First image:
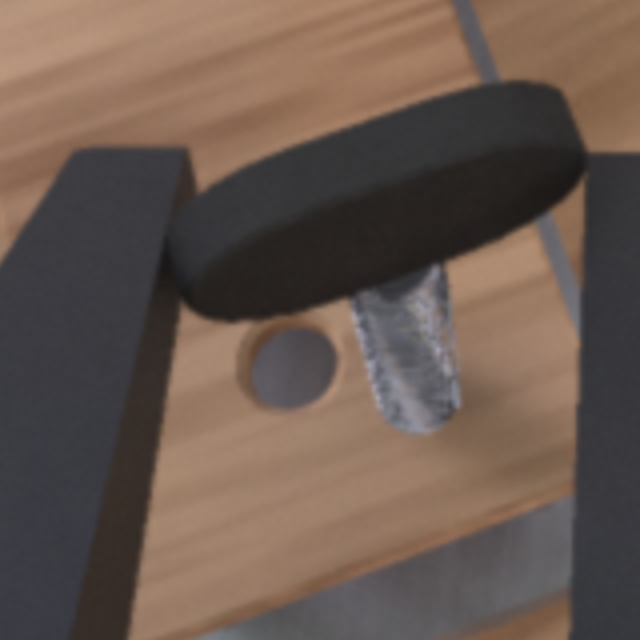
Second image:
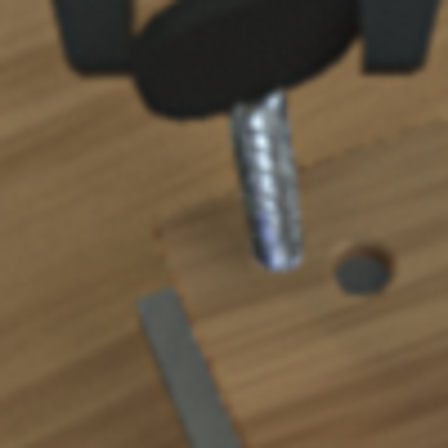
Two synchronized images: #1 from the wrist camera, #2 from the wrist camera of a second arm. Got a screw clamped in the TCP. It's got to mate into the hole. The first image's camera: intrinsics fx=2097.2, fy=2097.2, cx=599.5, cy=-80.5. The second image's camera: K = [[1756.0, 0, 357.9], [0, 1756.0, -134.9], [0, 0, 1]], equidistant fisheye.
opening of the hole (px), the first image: (290, 361)
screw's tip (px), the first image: (419, 394)
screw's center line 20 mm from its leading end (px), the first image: (403, 314)
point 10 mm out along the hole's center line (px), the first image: (268, 326)
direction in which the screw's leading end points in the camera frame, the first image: [-0.03, 0.45, 0.89]
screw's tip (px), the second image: (277, 249)
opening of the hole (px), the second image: (361, 267)
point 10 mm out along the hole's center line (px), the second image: (362, 221)
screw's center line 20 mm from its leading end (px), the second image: (263, 156)
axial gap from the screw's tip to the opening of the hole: 0.3 mm
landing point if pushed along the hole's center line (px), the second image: (277, 250)
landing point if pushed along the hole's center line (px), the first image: (419, 395)
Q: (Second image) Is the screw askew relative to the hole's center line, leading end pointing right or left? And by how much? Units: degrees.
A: 2° right
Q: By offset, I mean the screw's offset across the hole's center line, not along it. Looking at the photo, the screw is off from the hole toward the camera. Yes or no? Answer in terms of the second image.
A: No
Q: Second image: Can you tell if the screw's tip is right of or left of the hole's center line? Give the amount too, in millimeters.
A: 9.2 mm left
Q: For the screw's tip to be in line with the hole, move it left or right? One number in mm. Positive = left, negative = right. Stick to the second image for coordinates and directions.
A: -9.2
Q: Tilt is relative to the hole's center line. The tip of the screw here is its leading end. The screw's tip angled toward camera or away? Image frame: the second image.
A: away
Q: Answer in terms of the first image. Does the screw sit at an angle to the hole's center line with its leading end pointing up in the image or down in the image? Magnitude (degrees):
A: 2° down
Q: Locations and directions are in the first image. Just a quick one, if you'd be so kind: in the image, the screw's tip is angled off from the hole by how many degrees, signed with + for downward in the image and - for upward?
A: +2°
